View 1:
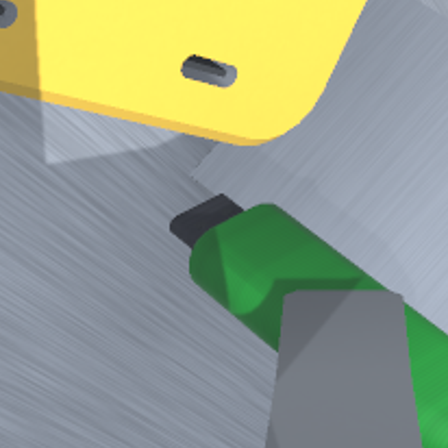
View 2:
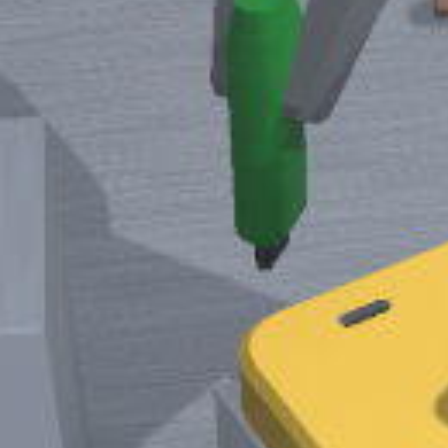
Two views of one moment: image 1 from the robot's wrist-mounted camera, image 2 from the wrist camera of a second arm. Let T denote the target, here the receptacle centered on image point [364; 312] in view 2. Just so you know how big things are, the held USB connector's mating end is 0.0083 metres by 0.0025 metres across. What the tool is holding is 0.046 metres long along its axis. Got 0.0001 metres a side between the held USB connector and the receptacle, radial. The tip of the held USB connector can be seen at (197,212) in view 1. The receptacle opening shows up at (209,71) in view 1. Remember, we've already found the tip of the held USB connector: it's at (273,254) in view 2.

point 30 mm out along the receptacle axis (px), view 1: (393,201)
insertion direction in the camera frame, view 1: [-0.65, -0.53, 0.54]
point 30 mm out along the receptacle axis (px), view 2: (365,151)
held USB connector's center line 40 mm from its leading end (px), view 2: (263,29)
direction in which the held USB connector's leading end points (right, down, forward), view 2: [-0.03, 0.61, 0.79]
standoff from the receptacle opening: 1.5 mm
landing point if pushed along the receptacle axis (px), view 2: (273,261)
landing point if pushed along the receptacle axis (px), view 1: (189,206)
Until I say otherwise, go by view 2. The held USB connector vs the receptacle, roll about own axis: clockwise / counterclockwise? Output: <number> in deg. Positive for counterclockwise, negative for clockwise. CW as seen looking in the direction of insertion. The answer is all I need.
35.3
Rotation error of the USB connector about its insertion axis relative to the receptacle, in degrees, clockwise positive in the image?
-35.3
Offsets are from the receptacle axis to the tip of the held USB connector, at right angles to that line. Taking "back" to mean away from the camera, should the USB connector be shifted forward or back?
forward
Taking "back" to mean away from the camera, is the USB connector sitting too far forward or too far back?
too far back
